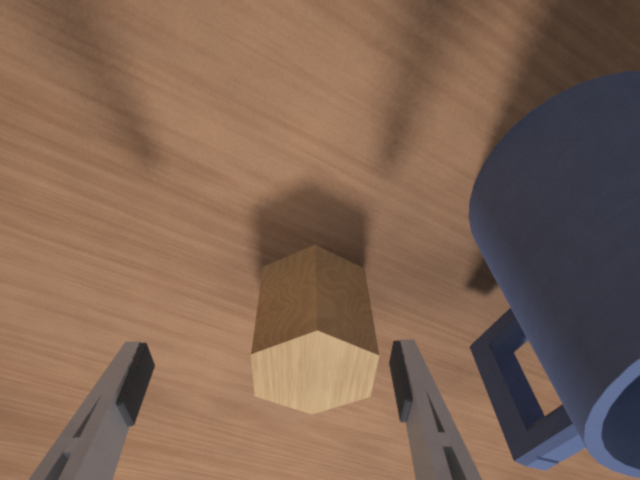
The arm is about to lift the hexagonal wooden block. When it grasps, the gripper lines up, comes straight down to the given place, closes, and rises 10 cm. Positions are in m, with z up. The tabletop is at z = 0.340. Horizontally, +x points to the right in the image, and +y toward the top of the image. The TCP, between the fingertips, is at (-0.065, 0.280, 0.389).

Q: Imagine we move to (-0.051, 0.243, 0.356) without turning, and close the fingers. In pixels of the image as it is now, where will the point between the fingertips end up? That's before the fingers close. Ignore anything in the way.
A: (319, 342)

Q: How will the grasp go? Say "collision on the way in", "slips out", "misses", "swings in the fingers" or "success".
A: success

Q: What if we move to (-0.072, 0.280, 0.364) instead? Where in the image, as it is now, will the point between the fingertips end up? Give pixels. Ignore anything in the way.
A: (257, 289)

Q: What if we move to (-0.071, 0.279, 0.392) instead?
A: (249, 361)

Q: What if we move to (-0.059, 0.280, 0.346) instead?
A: (298, 252)

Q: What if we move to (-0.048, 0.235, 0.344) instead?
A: (327, 330)
